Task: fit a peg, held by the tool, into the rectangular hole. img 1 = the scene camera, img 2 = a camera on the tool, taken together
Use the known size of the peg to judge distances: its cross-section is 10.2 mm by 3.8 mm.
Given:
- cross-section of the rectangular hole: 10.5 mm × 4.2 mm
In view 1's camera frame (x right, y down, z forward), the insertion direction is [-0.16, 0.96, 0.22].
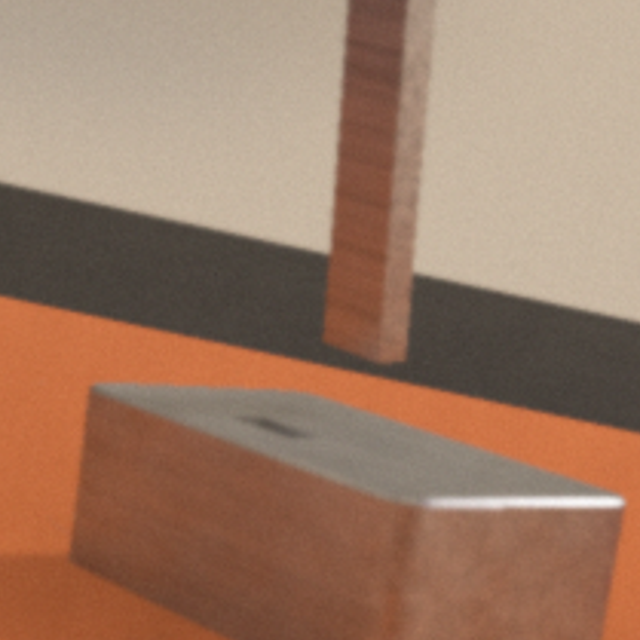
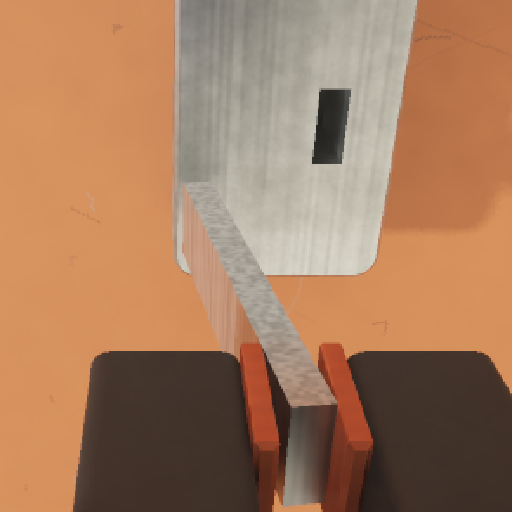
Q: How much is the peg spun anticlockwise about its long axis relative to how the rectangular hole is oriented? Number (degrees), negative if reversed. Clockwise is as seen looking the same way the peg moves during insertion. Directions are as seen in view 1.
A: 0
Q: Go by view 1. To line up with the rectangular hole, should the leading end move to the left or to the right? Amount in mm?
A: 8.2 mm left
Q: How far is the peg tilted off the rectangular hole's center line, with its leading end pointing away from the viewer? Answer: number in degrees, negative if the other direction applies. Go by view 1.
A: 7
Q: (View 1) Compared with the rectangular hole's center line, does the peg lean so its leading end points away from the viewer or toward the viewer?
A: Away
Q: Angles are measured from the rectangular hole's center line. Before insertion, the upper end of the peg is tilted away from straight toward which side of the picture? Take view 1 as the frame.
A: Left
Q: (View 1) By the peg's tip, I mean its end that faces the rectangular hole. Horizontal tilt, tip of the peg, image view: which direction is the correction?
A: Left
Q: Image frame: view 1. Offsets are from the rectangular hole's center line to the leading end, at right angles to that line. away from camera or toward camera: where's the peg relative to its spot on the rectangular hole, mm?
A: away from camera, 19.7 mm
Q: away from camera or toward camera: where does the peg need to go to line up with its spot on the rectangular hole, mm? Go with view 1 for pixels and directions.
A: toward camera, 19.7 mm
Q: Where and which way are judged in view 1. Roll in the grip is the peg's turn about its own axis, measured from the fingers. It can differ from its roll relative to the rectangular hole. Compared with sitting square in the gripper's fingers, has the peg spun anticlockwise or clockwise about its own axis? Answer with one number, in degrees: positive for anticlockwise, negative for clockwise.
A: 0
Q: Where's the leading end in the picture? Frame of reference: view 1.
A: (363, 350)
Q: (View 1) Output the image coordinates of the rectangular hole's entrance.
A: (276, 427)
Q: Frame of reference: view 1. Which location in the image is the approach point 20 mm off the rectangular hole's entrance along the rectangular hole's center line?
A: (302, 234)
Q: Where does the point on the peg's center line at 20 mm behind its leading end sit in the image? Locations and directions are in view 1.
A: (377, 172)
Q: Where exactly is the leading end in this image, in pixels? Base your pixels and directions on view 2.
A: (196, 217)
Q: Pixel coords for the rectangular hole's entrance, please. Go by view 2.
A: (331, 127)
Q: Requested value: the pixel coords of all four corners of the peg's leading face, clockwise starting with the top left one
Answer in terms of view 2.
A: (183, 182), (210, 181), (209, 250), (182, 252)
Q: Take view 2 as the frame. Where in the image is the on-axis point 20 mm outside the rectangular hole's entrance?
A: (359, 182)
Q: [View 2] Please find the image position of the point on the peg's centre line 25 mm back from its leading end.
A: (233, 295)
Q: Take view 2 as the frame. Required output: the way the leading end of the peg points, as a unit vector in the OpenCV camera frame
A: [-0.13, -0.51, 0.85]
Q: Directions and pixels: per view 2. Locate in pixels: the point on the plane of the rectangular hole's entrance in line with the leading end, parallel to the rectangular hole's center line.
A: (194, 197)
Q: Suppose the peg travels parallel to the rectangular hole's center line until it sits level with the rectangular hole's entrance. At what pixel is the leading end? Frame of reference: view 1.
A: (355, 412)
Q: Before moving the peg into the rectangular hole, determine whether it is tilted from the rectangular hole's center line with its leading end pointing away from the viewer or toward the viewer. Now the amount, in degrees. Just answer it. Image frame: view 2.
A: 1° away
